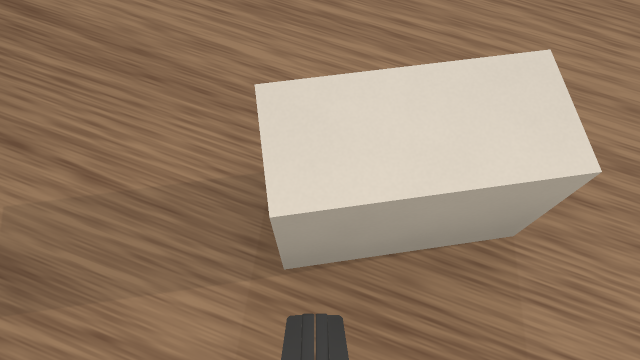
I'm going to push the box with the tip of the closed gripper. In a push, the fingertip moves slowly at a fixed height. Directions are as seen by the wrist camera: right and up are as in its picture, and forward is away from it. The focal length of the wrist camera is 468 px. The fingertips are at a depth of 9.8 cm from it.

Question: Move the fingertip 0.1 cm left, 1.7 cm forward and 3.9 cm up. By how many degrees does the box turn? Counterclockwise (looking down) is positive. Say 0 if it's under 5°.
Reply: -31

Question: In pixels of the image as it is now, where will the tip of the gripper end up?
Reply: [311, 144]

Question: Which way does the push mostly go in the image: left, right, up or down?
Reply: up

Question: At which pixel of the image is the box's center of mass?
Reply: [402, 171]

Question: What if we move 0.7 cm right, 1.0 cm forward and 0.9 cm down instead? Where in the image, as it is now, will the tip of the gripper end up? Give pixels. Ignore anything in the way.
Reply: [344, 353]

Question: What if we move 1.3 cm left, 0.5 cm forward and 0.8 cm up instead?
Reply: [256, 282]

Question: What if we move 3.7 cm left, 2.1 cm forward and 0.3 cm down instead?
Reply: [172, 311]

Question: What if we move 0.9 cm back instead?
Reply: [314, 340]
